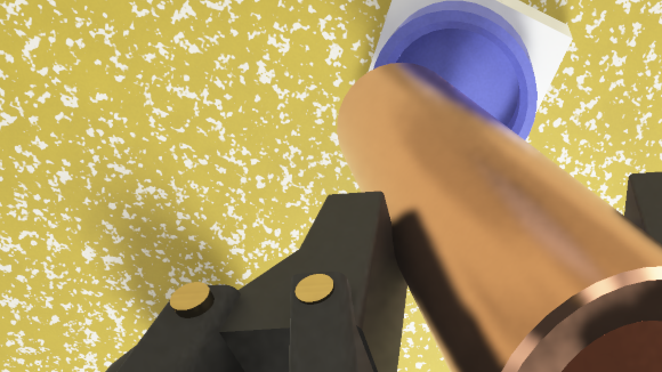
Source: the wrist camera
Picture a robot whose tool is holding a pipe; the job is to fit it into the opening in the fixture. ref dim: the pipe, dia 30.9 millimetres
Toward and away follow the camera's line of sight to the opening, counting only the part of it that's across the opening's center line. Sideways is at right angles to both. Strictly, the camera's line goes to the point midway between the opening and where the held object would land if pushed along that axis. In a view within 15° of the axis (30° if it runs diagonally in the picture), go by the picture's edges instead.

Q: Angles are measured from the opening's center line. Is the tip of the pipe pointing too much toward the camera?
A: No
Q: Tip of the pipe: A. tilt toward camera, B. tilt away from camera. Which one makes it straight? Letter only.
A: A
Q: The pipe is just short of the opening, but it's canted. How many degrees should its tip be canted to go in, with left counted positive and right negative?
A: -20°
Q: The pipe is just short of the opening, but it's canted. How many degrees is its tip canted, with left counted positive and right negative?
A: +20°
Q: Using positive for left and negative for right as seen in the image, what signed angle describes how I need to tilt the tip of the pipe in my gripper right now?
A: -20°
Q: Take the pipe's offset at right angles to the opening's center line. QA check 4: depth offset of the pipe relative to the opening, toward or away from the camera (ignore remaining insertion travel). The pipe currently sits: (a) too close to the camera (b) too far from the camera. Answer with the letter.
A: b
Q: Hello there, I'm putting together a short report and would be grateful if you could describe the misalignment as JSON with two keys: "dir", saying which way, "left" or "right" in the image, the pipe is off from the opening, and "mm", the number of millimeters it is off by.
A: {"dir": "left", "mm": 10.1}
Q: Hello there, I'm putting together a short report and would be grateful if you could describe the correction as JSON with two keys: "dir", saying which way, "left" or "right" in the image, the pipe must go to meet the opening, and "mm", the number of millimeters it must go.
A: {"dir": "right", "mm": 10.1}
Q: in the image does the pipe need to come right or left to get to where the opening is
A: right
